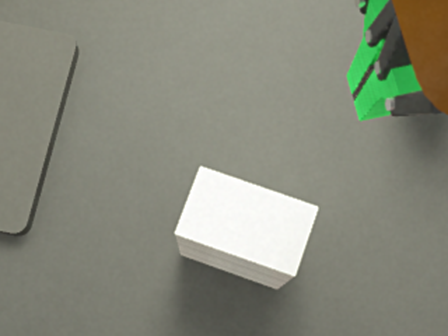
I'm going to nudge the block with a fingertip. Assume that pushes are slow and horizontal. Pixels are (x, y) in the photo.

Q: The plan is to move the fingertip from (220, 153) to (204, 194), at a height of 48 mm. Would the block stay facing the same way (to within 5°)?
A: No.
